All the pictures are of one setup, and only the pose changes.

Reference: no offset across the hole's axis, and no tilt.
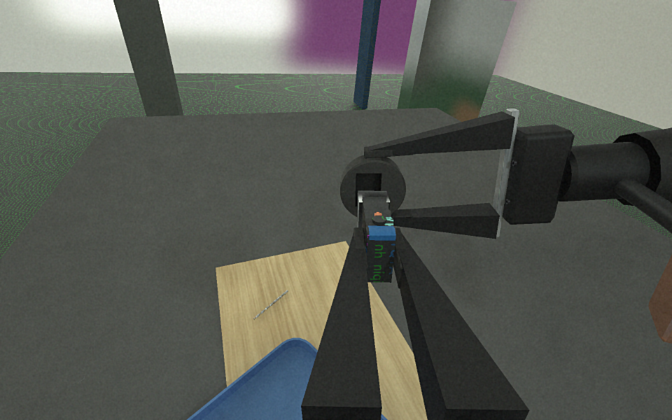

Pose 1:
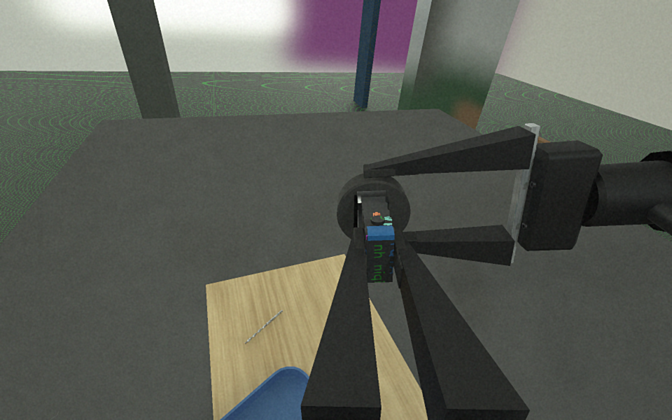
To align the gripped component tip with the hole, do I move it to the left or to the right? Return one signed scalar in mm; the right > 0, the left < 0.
-3
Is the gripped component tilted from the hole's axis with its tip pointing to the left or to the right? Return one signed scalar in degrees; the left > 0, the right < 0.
0.1
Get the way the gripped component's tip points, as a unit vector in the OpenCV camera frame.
[0.02, -0.46, 0.89]
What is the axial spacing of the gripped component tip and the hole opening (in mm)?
0

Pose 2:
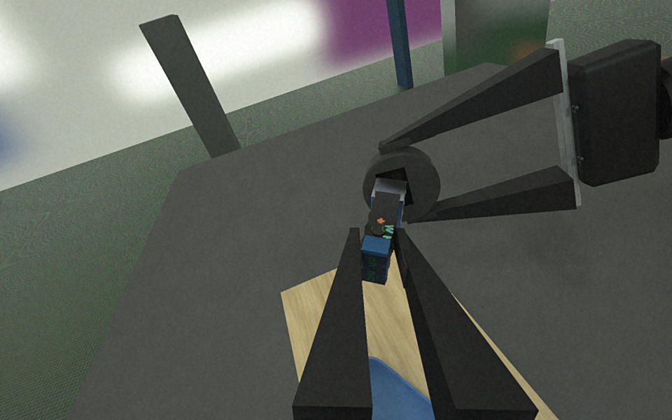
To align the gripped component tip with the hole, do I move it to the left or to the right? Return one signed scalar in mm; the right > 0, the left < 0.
3
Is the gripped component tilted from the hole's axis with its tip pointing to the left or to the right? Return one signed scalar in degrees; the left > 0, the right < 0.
-12.0
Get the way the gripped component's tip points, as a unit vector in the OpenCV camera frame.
[0.28, -0.71, 0.65]
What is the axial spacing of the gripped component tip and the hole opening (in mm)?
6

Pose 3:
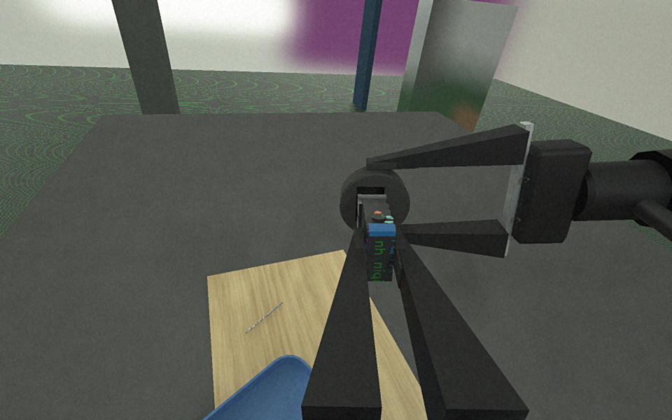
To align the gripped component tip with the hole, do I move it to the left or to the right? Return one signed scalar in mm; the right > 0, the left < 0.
0
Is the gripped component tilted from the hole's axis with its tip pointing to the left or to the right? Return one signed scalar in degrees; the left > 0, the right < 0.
1.0
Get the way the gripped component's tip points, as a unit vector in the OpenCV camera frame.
[0.02, -0.39, 0.92]
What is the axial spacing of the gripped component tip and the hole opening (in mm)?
13
